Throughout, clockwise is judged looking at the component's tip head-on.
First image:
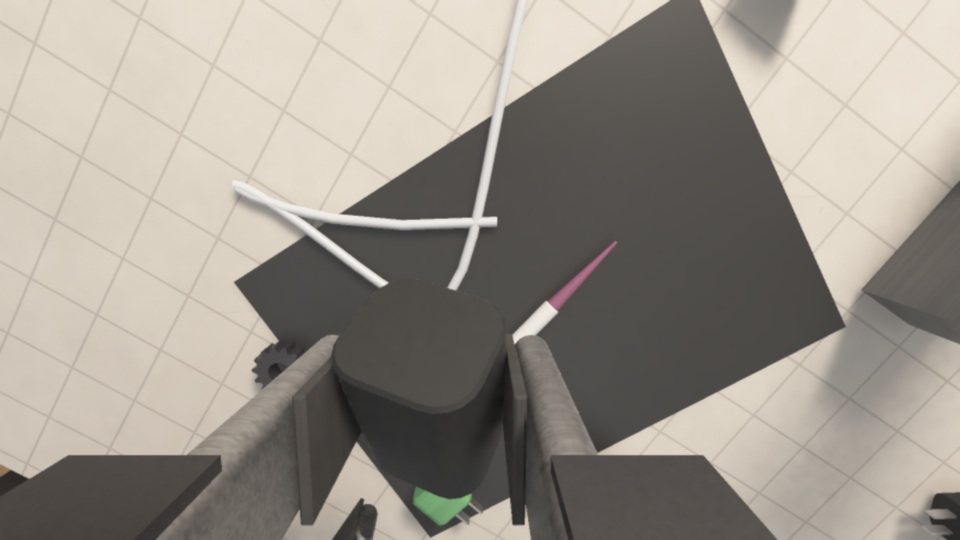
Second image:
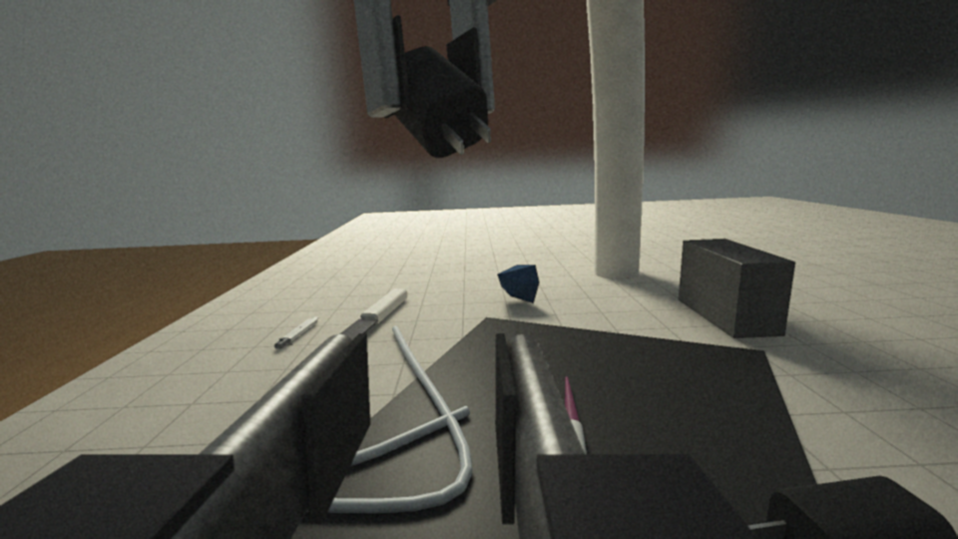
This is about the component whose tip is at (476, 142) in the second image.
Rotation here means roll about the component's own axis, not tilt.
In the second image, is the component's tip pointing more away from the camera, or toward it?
toward
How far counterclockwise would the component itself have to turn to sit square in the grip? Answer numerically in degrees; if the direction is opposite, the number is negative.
-23
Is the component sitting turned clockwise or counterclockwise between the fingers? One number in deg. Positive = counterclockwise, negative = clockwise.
23
